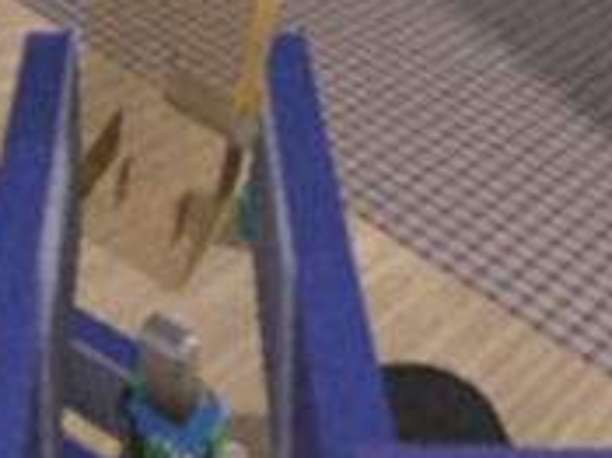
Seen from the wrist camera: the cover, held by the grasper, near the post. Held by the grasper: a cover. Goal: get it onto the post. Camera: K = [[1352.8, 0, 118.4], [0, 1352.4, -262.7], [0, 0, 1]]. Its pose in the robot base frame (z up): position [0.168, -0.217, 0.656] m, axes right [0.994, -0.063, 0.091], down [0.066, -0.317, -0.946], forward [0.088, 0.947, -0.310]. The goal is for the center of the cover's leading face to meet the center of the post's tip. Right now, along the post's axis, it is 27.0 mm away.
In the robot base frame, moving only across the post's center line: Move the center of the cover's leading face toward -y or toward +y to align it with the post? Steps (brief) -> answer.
Move to the right ≈ 1.4 mm, along [0.99, -0.06, 0.14]
Move further from the camera ≈ 3.4 mm, along [0.01, 0.95, 0.33]
y: 1.4 × -0.06 + 3.4 × 0.95 = 3.1 mm
Answer: +y
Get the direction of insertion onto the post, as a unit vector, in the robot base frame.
[0.15, 0.32, -0.94]
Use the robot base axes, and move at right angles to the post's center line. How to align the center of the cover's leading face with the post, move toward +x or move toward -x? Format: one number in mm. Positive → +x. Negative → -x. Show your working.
Move to the right ≈ 1.4 mm, along [0.99, -0.06, 0.14]
Move further from the camera ≈ 3.4 mm, along [0.01, 0.95, 0.33]
x: 1.4 × 0.99 + 3.4 × 0.01 = 1.4 mm
Answer: +1.4
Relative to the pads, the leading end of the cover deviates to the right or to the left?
Left
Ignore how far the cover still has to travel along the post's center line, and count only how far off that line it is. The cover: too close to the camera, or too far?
Too close
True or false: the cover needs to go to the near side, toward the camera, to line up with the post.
False
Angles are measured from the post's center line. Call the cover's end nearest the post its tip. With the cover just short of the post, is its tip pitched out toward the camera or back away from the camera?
Back away from the camera
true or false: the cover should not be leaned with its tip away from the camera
true
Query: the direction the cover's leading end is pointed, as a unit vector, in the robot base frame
[0.05, 0.40, -0.92]
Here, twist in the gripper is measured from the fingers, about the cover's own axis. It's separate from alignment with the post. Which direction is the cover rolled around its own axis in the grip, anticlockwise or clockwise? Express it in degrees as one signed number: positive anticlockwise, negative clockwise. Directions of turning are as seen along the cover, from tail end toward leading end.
-31
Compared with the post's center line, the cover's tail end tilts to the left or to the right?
Right
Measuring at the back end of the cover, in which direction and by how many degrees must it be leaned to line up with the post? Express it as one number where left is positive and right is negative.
+6°
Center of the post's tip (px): (167, 331)
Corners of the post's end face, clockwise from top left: (155, 313), (189, 335), (179, 350), (144, 328)
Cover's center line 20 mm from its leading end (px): (166, 107)
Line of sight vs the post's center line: 29°
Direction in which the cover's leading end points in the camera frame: [-0.06, 0.74, 0.67]
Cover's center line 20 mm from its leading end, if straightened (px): (142, 92)
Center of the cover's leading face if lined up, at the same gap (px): (161, 190)
